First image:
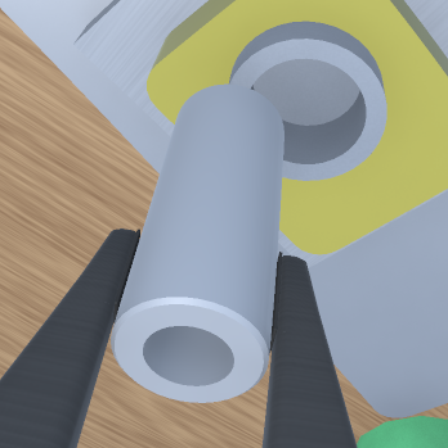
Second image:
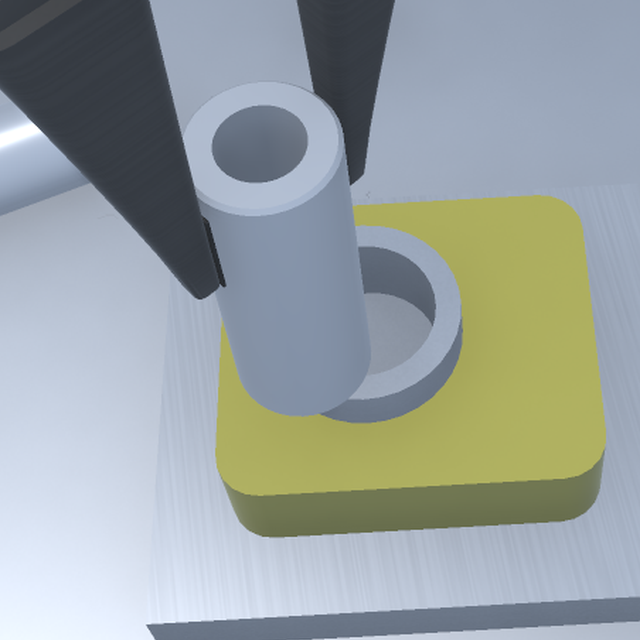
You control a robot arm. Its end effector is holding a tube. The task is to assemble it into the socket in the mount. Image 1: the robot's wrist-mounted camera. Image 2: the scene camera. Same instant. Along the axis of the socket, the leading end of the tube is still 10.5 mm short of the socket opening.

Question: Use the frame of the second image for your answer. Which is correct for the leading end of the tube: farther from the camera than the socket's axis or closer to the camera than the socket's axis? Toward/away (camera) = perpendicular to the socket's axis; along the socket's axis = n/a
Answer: closer
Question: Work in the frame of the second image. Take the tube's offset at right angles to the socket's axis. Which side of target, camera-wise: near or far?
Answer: Near.
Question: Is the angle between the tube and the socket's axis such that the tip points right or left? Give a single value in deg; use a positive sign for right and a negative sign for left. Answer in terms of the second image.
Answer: -0.9
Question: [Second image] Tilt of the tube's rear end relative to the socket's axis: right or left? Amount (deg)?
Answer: 0.9° right
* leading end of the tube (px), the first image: (229, 132)
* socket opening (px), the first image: (305, 113)
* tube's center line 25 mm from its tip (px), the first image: (220, 184)
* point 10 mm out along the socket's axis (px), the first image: (305, 131)
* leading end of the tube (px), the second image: (303, 354)
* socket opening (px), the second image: (362, 309)
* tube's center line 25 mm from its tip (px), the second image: (292, 299)
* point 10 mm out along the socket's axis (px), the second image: (359, 288)
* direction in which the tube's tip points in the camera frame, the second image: [0.02, 0.59, 0.81]
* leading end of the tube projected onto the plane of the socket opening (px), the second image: (308, 375)
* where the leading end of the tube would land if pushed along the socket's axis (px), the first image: (233, 114)
